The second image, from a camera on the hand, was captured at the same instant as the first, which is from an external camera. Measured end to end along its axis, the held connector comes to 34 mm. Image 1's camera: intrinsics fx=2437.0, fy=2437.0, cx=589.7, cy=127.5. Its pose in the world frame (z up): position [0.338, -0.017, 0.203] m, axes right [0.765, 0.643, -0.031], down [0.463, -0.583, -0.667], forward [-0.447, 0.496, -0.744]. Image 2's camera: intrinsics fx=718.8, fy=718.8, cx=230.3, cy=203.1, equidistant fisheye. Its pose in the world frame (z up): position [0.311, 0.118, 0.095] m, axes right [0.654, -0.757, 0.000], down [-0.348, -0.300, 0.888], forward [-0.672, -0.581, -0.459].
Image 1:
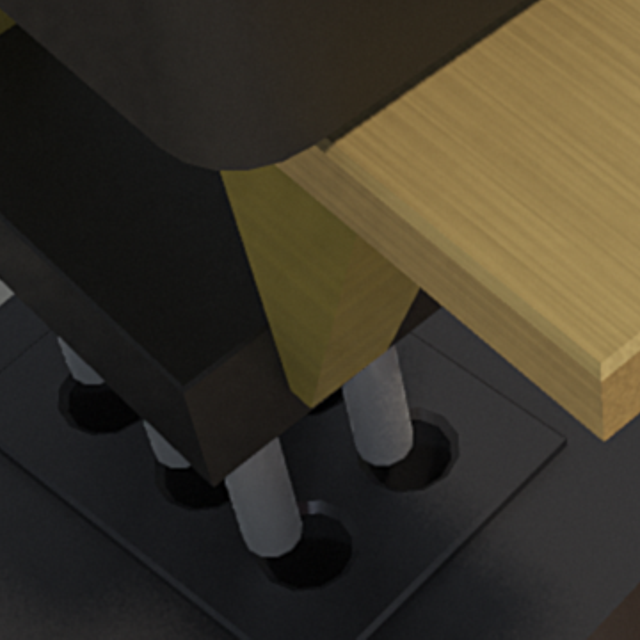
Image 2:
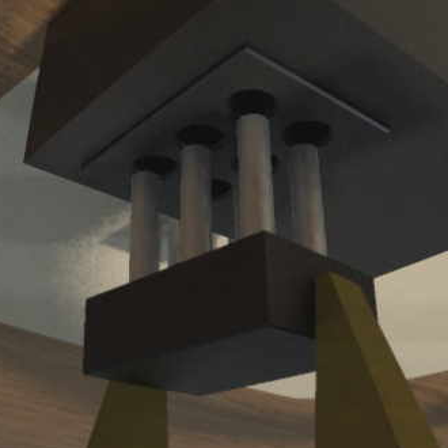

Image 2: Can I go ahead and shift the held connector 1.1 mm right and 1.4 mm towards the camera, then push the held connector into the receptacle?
Not yet. Turn the held connector 6° counterclockwise, as seen from its tail end. Then make that move, and guide it straight in.
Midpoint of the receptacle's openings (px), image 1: (256, 421)
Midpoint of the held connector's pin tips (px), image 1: (238, 400)
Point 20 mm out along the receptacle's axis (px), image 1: (222, 273)
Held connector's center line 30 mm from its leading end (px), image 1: (172, 176)
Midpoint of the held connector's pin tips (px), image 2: (221, 164)
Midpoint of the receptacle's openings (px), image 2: (228, 152)
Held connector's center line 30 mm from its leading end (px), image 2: (226, 343)
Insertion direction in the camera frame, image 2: [0.00, -0.89, 0.46]
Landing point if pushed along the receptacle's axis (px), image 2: (222, 157)
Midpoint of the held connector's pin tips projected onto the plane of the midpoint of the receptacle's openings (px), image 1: (240, 410)
